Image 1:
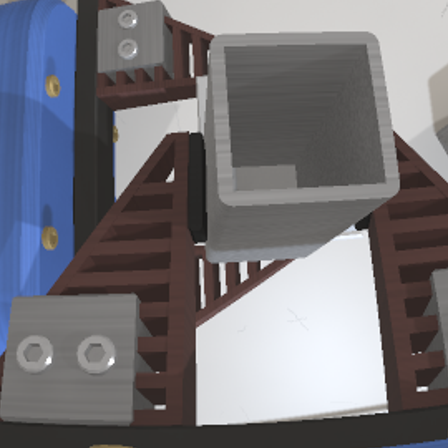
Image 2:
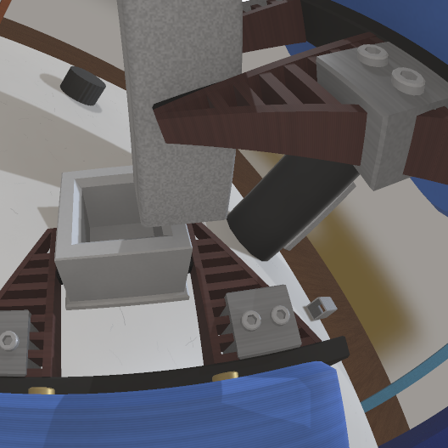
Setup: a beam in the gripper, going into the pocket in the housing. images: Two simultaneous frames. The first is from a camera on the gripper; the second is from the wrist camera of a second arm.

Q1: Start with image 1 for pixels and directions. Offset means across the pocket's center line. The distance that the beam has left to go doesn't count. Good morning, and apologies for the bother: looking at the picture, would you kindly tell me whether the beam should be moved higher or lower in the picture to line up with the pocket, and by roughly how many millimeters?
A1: Higher, by 14.7 mm

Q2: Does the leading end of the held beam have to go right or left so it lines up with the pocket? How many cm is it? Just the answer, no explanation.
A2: Right, 0.49 cm

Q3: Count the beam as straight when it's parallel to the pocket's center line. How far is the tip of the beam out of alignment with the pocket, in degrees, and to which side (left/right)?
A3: 9 degrees, left

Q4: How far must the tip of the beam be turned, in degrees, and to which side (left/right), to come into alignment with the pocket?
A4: 9 degrees, right

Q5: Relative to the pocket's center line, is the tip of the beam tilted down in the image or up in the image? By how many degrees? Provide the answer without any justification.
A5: Down, 1°
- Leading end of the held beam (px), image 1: (255, 208)
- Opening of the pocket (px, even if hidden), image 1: (279, 142)
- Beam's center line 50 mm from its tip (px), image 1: (298, 124)
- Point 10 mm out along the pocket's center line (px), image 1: (278, 128)
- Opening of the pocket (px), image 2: (118, 204)
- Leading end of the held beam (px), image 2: (177, 197)
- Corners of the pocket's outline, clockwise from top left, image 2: (80, 182), (152, 175), (163, 230), (79, 237)
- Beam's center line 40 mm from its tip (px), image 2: (175, 26)
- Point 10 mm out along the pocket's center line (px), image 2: (116, 175)
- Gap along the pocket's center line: 0.59 cm
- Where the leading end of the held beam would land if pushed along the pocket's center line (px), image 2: (176, 214)
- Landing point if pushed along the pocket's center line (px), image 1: (257, 214)

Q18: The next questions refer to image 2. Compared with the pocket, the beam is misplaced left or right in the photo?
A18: Right

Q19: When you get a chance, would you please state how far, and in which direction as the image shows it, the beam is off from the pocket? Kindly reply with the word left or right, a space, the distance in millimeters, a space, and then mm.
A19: right 15.0 mm
